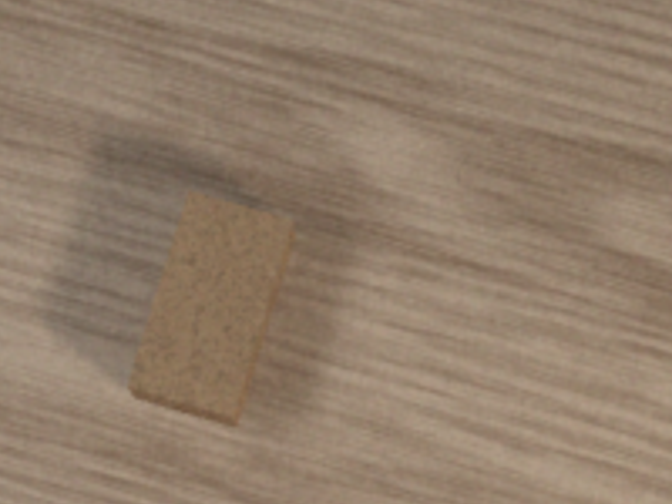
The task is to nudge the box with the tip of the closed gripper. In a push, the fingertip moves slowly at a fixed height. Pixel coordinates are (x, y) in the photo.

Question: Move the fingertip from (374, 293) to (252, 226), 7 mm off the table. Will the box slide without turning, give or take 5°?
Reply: No.
